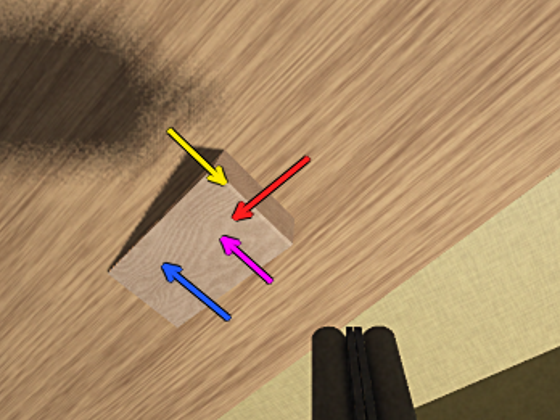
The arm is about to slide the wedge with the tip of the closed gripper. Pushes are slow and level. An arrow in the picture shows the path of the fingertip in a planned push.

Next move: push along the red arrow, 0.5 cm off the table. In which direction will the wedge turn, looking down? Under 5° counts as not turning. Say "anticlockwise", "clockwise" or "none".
none
